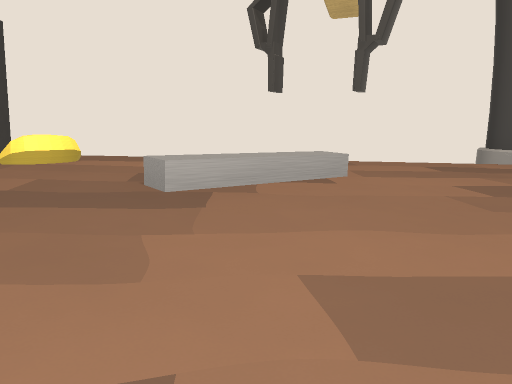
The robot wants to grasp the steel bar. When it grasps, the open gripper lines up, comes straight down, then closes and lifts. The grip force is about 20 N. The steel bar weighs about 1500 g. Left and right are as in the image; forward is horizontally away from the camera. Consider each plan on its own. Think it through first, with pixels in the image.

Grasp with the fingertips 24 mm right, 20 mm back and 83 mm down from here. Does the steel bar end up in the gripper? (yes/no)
Open fingertips: (297, 164) and (376, 171)
Their height above the table: 6 mm
Way in: clear.
The fingers overlap it by 18 mm from their tips.
They meet a corner or a slope.
That's too steep for friction to hold.
Answer: no

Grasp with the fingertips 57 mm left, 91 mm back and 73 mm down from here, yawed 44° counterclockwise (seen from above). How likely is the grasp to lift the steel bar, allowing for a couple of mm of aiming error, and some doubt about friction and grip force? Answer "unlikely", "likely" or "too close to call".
Open fingertips: (214, 162) and (308, 163)
Their height above the table: 16 mm
Way in: a finger hits the steel bar at (305, 154).
Answer: unlikely

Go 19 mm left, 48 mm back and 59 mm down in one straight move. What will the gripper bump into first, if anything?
Path of the gripper's tip: (315, 91) to (300, 147)
Height above the table: 88 mm to 29 mm
Nothing is in the way.
Answer: Nothing
